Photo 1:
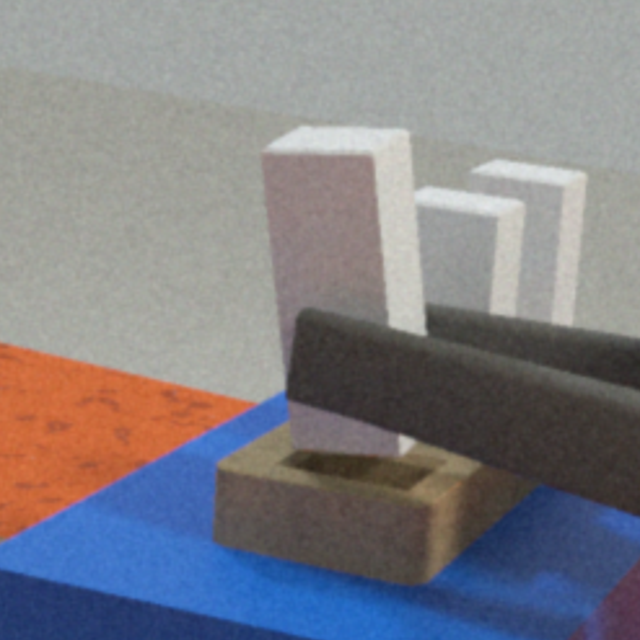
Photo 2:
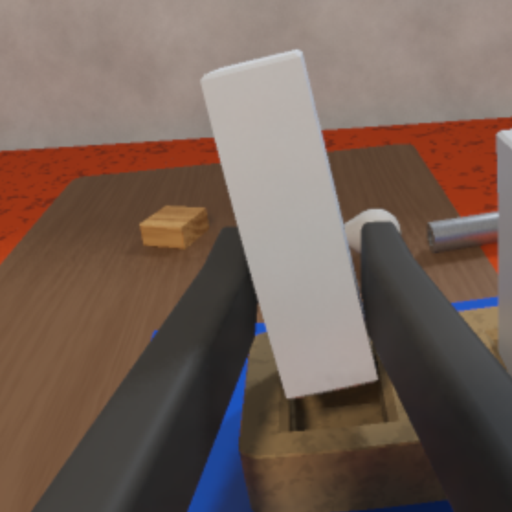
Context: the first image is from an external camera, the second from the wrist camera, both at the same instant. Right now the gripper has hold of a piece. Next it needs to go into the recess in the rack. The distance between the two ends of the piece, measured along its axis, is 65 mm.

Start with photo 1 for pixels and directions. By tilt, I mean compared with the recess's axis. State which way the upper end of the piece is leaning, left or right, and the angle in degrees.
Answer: Left, 9 degrees
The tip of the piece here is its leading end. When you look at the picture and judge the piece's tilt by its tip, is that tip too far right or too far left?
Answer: The tip is too far right.
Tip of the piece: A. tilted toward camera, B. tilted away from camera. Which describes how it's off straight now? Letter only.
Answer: B
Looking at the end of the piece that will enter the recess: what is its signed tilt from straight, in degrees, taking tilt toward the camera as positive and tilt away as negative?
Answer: -5°
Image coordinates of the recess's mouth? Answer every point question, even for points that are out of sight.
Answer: [362, 462]
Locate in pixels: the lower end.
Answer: [363, 439]
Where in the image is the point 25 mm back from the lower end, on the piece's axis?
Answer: [353, 327]
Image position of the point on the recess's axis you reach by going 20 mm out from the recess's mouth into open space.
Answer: [369, 371]
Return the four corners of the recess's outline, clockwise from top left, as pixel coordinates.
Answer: [285, 463], [325, 439], [438, 461], [402, 487]
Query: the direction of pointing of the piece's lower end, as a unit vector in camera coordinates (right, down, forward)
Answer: [0.07, 0.94, 0.33]
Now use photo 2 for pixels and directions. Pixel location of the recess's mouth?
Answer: [335, 384]
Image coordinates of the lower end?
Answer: [331, 365]
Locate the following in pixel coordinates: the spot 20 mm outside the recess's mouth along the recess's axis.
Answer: [326, 304]
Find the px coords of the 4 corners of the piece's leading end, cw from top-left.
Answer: [294, 350], [365, 334], [373, 382], [292, 399]
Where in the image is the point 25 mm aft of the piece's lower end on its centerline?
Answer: [303, 257]
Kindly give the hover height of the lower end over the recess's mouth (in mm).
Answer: 5.2
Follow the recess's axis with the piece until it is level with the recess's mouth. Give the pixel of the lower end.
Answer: [333, 385]
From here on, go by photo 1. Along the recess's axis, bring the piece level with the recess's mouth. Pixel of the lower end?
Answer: [362, 462]
